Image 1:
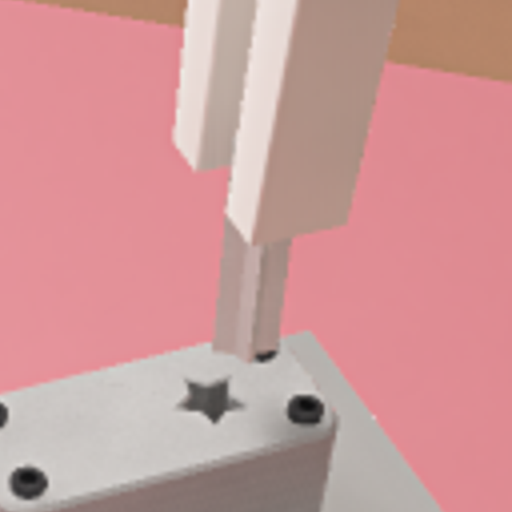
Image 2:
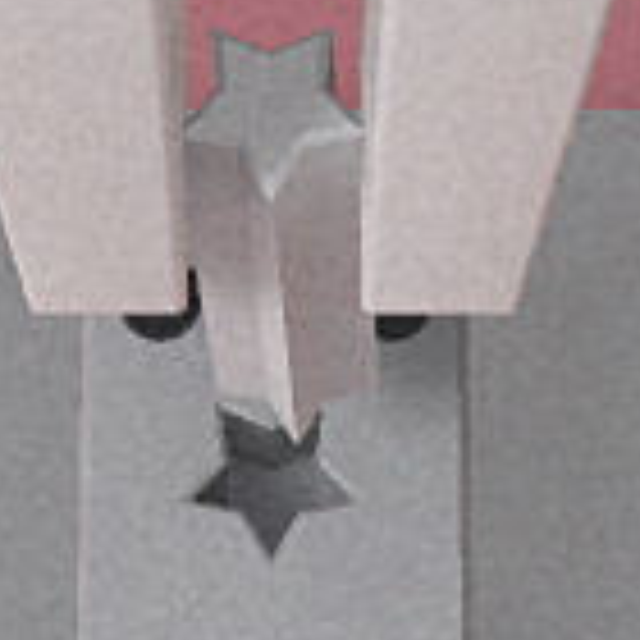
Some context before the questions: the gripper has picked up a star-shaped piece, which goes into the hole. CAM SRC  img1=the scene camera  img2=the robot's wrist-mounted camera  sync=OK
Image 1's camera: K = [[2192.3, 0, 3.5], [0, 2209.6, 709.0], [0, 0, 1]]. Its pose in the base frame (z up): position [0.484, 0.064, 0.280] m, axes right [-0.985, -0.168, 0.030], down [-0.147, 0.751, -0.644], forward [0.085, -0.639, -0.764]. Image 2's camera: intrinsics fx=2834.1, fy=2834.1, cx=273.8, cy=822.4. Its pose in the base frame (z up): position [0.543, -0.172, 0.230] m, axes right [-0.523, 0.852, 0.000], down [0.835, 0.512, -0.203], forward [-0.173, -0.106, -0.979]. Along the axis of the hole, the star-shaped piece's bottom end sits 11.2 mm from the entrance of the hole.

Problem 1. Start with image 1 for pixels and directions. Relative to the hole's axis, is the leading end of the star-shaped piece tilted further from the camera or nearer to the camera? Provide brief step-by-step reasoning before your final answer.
If it were straight, the star-shaped piece would be seen about 50° from end-on
It's seen about 52° from end-on
Its rear end leans 52 - 50 = 2° further from the camera, so its leading end points nearer to the camera
Final answer: nearer

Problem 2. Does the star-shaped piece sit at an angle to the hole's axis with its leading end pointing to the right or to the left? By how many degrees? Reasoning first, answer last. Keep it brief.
Leading end at (242, 346)
10 mm back along its center line: (248, 294)
If it were straight, that would be at (250, 296)
The difference has a component of 1.7 px to the left
At about 6.51 px/mm, that's 1.7 / 6.51 = 0.3 mm
Its rear end leans asin(0.3 / 10) = 2° that way, so its leading end points to the right
Final answer: right, 2°

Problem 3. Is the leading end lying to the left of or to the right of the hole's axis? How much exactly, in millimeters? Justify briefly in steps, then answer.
Leading end at (242, 346), hole at (211, 398)
Gap along the axis ≈ 11.2 mm
Pushed straight in, it lands at (235, 400)
Its miss has a component of 23.2 px to the right
Scale that way ≈ 6.21 px/mm
Offset = 23.2 / 6.21 = 3.7 mm
Final answer: right, 3.7 mm
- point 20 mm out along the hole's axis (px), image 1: (225, 300)
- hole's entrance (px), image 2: (272, 472)
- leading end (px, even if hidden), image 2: (297, 369)
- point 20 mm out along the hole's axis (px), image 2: (271, 369)
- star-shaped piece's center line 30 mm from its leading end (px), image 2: (278, 177)
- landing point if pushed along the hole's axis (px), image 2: (296, 426)

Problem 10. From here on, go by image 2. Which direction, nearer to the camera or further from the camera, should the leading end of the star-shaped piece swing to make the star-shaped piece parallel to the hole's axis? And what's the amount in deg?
0°
